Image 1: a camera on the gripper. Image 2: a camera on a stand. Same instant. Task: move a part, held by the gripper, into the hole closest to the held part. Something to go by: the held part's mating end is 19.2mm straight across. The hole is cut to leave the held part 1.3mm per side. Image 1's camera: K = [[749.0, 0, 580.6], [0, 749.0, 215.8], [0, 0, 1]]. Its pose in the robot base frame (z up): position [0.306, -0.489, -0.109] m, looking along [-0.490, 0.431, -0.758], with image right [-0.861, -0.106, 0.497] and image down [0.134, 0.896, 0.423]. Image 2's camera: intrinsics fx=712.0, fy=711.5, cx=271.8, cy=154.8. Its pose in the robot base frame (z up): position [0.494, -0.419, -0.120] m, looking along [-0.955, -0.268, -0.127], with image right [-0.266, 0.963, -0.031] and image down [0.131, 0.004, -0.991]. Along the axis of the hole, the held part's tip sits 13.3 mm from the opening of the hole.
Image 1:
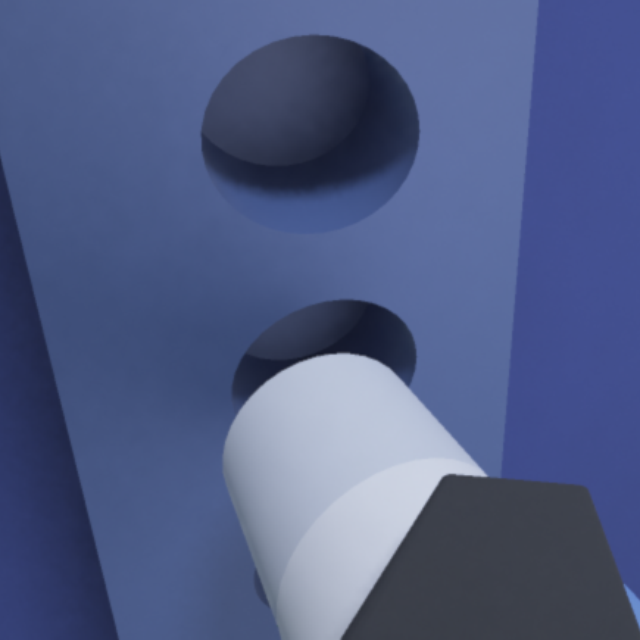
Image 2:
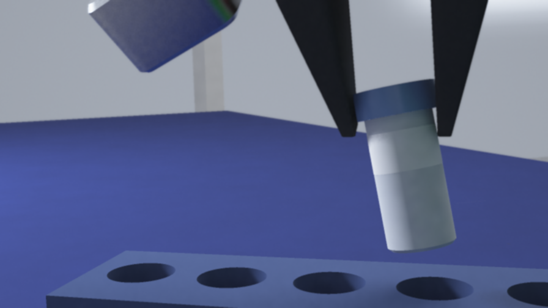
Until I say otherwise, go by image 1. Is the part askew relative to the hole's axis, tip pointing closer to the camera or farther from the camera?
farther
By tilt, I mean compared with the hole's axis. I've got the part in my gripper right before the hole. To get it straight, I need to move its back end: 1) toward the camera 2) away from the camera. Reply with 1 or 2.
2
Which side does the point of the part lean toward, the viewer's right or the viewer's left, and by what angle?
The viewer's left, 6°
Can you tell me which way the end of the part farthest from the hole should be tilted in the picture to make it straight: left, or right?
Left
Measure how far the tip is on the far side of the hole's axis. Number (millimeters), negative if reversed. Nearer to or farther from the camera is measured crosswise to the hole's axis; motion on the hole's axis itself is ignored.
-3.9
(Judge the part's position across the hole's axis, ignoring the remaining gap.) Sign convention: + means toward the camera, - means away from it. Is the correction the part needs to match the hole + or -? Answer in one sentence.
The correction is -.
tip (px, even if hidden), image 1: (321, 436)
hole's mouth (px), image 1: (329, 377)
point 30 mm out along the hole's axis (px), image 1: (409, 569)
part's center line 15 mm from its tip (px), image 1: (371, 517)
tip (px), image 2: (422, 246)
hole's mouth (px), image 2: (434, 287)
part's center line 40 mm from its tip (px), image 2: (396, 106)
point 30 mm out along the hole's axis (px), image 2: (434, 185)
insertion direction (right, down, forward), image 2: [0.03, 0.99, 0.13]
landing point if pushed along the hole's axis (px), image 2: (422, 291)
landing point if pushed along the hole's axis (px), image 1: (295, 363)
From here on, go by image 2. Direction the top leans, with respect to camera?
Away from the camera.
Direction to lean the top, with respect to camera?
Toward the camera.
